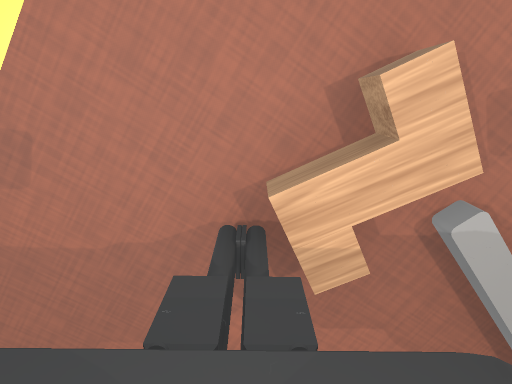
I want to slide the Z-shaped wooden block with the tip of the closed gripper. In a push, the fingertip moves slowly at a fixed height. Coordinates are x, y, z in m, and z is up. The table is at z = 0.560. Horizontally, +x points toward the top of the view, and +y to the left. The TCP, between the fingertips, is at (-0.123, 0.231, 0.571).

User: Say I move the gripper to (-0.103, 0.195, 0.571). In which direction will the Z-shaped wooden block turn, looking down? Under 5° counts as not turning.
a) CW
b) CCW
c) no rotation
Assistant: c
